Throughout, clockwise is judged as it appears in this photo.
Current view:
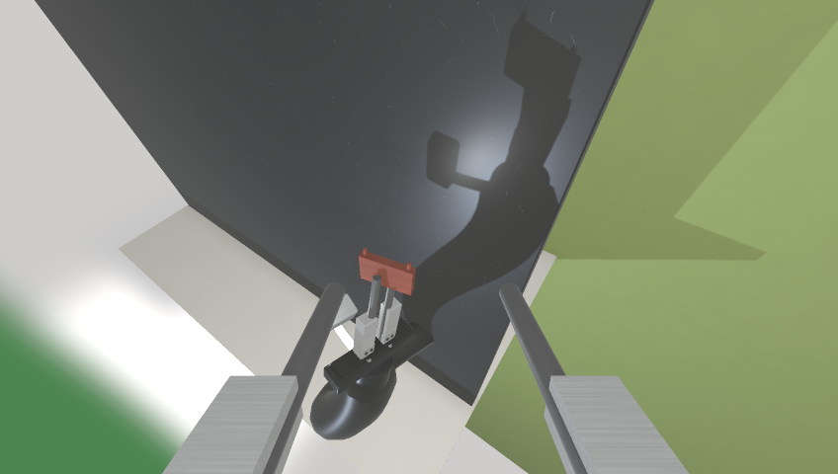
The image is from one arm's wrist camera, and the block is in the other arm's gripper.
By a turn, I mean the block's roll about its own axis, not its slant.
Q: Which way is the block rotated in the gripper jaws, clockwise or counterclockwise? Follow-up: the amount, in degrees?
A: counterclockwise, 26.5°

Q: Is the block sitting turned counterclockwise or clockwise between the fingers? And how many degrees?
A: counterclockwise, 26.5°
